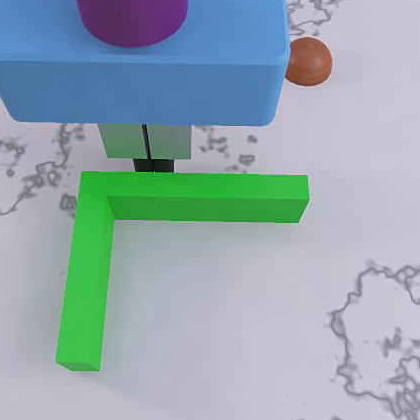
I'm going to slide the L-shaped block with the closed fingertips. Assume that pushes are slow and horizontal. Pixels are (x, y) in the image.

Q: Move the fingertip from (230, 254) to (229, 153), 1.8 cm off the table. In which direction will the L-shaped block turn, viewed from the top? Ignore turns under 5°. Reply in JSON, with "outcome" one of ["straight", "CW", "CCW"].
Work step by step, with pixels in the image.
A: In the image, it goes mostly up.
The center of mass is at (152, 230).
The push's line passes right of the center of mass.
Pushing up, right of the center of mass, turns it counterclockwise.
Answer: {"outcome": "CCW"}
